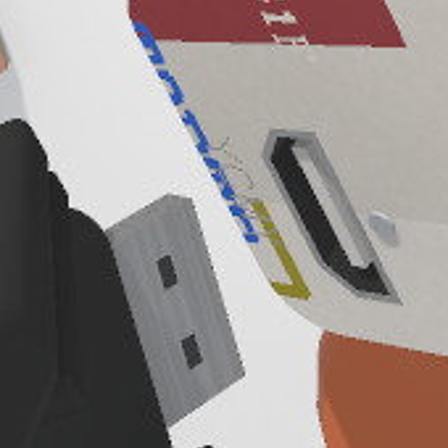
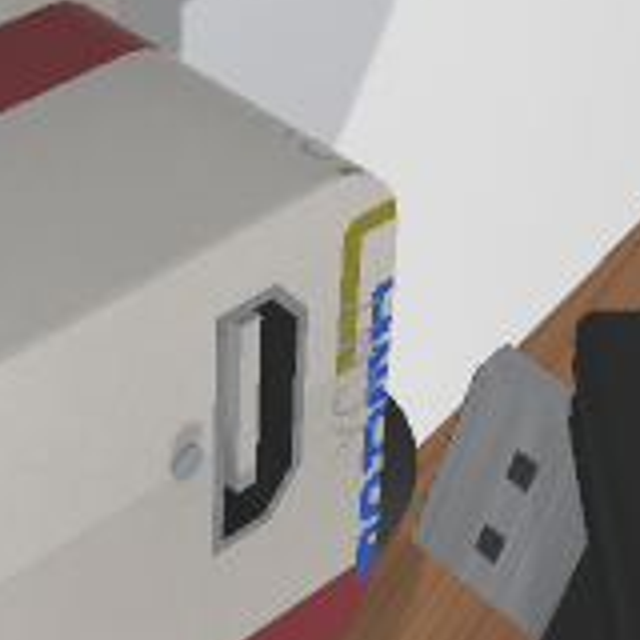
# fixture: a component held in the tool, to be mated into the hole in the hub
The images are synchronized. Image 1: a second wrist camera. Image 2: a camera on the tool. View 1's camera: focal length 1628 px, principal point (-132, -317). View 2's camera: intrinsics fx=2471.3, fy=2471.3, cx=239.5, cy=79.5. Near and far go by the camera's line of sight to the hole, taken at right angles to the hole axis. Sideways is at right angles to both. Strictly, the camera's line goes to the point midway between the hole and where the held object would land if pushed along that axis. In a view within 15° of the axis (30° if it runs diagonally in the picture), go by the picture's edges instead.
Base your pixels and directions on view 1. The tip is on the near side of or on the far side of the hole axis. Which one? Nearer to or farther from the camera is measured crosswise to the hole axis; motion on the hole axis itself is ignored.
far side
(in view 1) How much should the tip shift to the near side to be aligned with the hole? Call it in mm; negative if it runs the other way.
+5.2
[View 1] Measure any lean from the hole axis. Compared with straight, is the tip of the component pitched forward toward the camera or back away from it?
The tip is pitched back away from the camera.
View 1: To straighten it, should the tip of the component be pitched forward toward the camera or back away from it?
The tip should be pitched forward toward the camera.
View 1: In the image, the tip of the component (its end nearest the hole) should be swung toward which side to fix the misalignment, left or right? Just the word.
left
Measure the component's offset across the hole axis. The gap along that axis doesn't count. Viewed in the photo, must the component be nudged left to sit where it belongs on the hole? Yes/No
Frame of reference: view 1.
No
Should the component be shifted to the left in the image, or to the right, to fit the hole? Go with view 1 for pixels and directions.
It should be shifted to the right.
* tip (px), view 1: (200, 280)
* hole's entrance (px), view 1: (323, 214)
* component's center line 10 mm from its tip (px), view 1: (102, 341)
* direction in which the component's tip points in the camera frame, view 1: [0.82, -0.26, 0.51]
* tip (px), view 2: (465, 432)
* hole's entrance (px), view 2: (259, 414)
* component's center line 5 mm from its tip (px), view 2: (542, 492)
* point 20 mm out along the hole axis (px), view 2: (557, 622)
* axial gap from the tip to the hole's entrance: 8.2 mm
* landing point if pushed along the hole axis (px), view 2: (349, 355)
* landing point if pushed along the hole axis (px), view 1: (256, 208)
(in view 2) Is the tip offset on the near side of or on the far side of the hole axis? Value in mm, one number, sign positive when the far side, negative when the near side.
+4.2
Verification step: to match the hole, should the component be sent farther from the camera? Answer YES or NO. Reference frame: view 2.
NO
